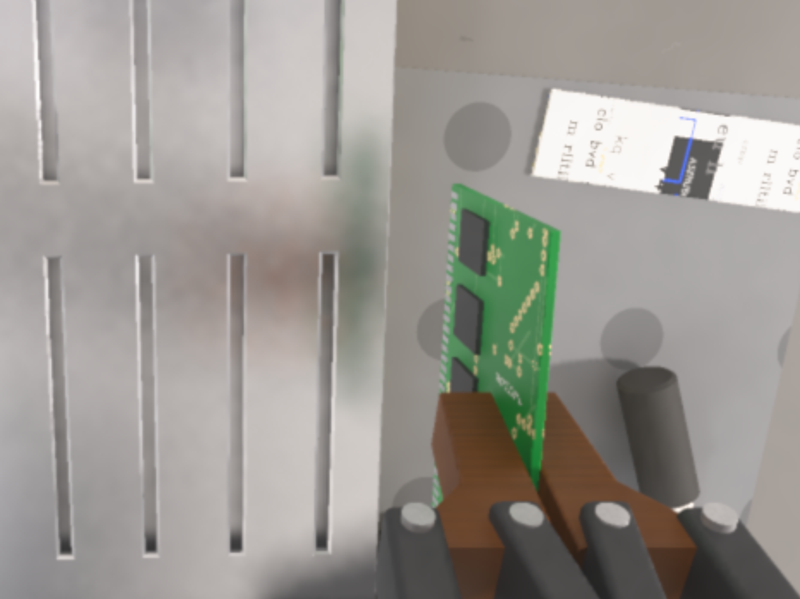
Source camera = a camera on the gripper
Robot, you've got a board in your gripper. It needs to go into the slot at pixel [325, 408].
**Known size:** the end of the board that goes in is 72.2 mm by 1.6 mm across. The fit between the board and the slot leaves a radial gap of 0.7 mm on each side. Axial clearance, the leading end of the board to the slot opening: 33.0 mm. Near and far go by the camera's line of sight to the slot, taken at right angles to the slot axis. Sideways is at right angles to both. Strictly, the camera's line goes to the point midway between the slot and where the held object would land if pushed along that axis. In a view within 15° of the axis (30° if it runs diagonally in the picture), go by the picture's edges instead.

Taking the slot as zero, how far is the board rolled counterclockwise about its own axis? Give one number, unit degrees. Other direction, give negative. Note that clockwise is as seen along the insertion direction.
-1
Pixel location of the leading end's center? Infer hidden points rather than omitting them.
(444, 365)
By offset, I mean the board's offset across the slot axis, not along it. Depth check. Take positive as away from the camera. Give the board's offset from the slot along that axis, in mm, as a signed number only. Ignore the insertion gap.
-9.2
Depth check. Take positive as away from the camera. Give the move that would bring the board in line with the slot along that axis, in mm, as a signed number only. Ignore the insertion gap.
+9.2
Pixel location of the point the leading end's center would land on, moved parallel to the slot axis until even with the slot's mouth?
(405, 318)
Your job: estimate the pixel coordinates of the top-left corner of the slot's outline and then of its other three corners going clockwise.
(322, 255), (335, 255), (328, 551), (316, 551)
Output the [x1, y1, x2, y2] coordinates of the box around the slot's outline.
[316, 255, 335, 551]
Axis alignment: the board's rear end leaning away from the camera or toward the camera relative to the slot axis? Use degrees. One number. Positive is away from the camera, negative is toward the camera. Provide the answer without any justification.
0
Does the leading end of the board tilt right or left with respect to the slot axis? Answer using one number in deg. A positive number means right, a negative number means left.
-1
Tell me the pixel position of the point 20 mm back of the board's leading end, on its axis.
(476, 399)
